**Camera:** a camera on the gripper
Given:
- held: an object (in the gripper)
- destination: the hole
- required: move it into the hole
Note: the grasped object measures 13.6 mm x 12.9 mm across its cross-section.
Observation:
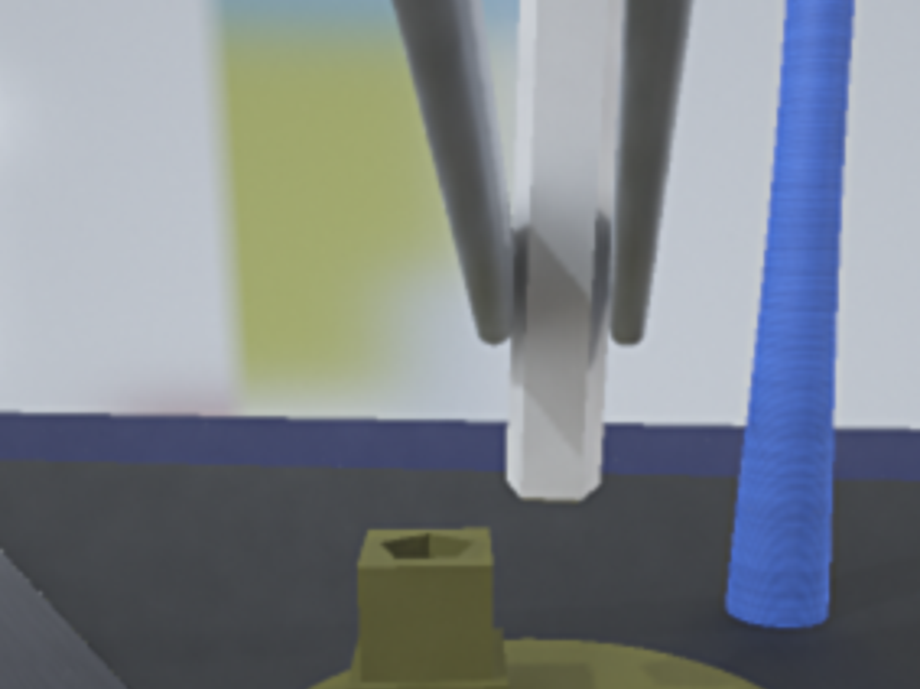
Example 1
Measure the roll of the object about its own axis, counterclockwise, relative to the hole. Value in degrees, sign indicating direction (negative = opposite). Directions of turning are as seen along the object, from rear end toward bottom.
-7
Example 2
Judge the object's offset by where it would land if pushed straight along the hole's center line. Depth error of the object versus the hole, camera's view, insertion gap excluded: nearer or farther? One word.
farther
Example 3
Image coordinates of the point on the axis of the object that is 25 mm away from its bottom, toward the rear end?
(559, 316)
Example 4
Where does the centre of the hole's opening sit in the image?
(427, 546)
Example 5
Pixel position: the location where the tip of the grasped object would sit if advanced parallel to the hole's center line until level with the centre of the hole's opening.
(551, 541)
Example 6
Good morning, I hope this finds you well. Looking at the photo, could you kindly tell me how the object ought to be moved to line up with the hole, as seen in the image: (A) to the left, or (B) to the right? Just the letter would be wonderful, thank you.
A
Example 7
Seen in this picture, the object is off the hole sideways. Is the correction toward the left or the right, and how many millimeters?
Toward the left, 18.0 mm
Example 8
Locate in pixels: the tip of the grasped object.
(552, 491)
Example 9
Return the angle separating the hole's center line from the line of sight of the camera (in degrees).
74
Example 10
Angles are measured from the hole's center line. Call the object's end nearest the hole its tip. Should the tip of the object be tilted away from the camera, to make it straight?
No
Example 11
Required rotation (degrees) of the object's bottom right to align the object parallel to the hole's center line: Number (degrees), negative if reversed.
2
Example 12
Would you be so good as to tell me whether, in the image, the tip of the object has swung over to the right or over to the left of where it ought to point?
It has swung 2° over to the left.
